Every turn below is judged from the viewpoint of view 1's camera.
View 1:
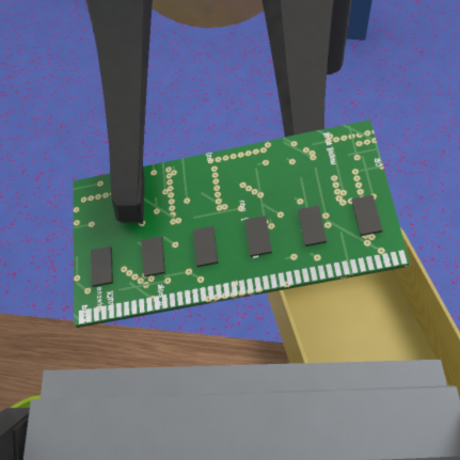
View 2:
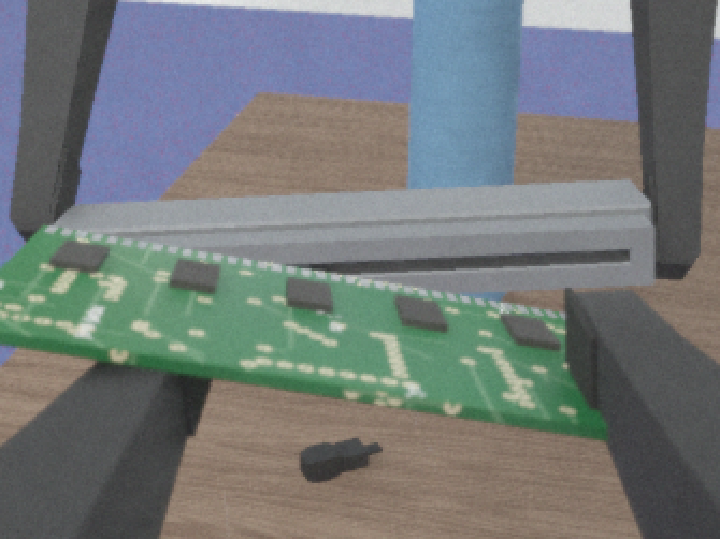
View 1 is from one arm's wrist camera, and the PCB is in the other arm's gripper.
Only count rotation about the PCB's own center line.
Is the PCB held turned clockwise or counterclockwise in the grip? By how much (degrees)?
counterclockwise, 13 degrees
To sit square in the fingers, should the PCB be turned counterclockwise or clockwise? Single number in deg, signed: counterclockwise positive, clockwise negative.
-13
